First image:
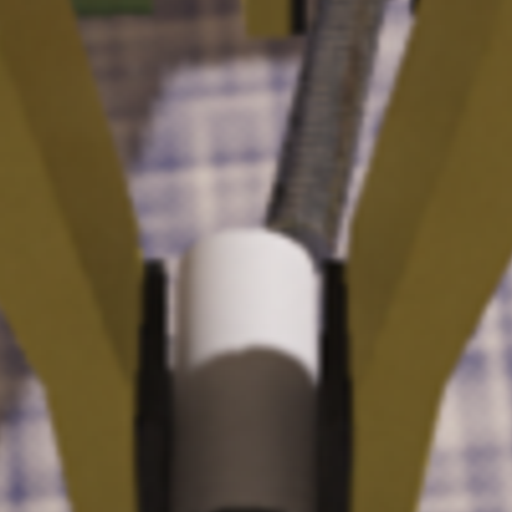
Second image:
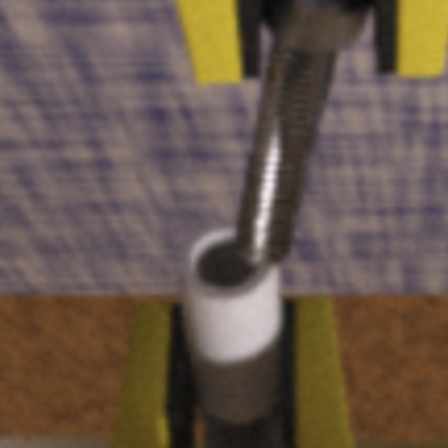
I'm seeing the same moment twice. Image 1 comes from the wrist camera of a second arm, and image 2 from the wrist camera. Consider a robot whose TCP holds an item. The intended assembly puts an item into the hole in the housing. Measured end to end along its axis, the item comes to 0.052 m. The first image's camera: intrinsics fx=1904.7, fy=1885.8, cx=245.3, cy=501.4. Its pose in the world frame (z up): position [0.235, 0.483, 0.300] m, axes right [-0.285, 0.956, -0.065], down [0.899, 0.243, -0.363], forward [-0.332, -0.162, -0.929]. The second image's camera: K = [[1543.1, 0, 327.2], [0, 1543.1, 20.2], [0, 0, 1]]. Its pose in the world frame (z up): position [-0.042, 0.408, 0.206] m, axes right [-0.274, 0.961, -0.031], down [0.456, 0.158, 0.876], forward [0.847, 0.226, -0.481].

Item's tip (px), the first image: (297, 250)
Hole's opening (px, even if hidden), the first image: (244, 274)
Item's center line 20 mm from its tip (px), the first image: (326, 113)
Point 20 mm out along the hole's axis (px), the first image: (244, 132)
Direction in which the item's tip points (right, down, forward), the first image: [-0.17, 0.80, -0.57]
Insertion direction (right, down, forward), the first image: [0.00, 0.82, -0.58]
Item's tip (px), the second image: (262, 243)
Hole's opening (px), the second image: (225, 259)
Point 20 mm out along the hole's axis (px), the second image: (214, 169)
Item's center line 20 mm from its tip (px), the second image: (282, 150)
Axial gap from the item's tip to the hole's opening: 3 mm
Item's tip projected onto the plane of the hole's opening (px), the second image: (264, 257)
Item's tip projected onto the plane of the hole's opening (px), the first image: (297, 274)
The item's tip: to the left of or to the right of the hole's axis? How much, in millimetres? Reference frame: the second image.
Right, 5 mm
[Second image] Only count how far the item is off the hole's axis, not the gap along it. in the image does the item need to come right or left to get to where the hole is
left
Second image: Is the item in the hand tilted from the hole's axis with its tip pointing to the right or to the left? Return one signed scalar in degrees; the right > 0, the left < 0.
-10
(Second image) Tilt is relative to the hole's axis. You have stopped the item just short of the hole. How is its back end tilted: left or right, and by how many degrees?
Right, 10°
